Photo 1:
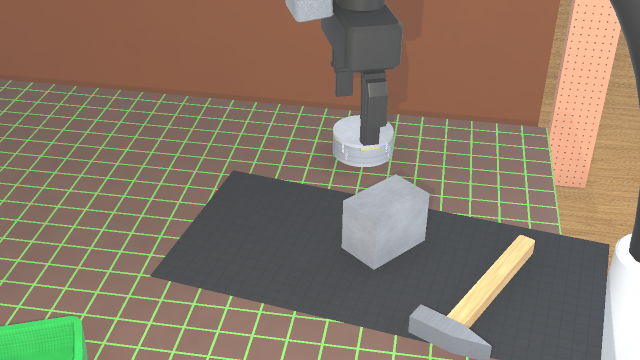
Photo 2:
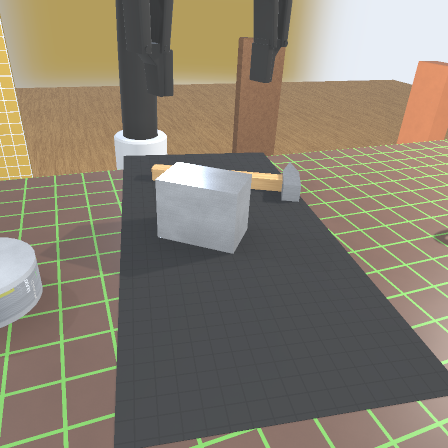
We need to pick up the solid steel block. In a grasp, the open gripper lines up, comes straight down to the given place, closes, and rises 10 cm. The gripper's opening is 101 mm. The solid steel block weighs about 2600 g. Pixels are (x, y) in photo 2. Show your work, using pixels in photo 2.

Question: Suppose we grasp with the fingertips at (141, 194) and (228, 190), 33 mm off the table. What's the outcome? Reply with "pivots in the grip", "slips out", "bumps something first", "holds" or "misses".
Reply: Way in: clear.
The fingers overlap it by 35 mm from their tips.
They meet a corner or a slope.
That's too steep for friction to hold.
Answer: slips out
